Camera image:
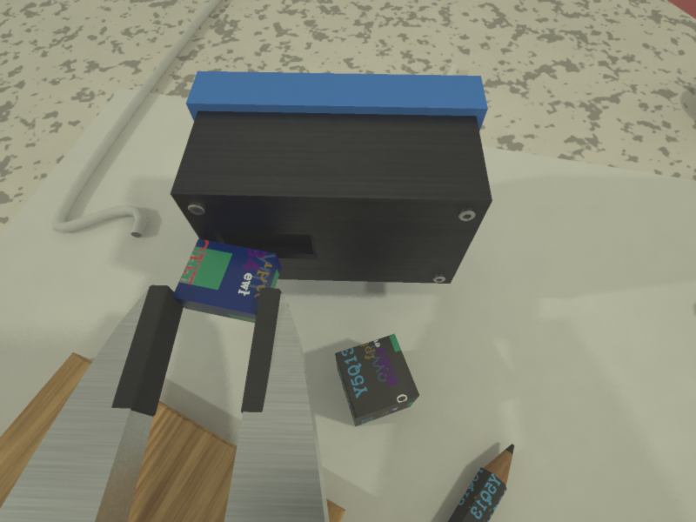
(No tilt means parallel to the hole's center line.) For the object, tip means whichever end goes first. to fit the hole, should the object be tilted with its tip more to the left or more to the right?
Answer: left

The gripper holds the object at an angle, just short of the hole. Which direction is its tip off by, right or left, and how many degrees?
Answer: Right, 9 degrees

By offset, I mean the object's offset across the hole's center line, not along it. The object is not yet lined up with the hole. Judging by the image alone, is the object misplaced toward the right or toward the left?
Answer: Toward the left

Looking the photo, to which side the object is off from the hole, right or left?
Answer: Left

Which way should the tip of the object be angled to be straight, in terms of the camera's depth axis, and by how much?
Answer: Away from the camera, 6°

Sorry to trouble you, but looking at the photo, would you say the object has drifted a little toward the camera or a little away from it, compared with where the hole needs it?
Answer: away

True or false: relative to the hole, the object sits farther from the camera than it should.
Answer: True
